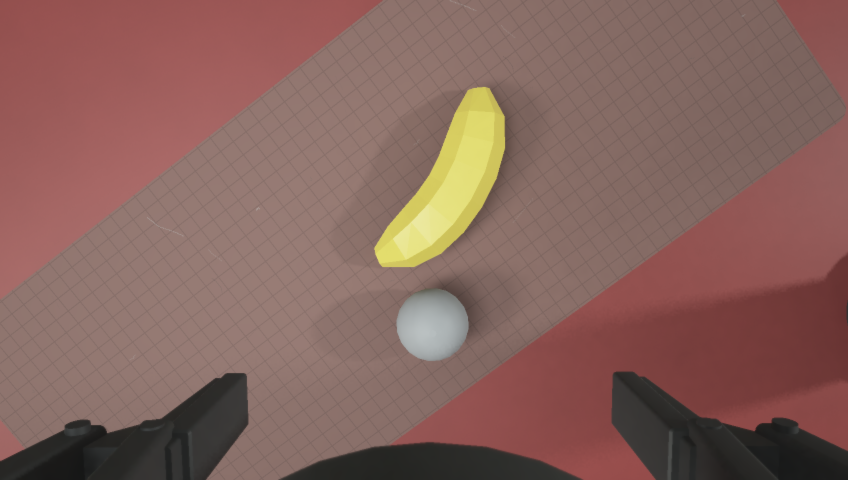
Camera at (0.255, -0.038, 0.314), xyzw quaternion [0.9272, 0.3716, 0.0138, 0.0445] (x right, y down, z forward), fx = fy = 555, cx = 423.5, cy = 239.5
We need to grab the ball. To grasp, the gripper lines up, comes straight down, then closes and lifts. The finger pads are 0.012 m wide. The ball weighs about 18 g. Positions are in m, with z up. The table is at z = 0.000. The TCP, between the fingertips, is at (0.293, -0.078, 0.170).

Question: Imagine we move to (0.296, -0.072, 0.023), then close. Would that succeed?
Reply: No

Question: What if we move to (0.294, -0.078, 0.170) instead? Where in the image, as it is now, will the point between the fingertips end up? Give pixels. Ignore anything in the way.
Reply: (429, 398)

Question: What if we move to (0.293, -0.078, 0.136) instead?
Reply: (429, 359)

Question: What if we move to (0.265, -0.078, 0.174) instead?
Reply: (348, 329)

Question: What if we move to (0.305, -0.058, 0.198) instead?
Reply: (530, 418)

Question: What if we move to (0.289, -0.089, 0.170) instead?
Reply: (390, 414)

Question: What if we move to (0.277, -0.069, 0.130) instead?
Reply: (411, 301)

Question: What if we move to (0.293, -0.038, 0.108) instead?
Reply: (502, 261)
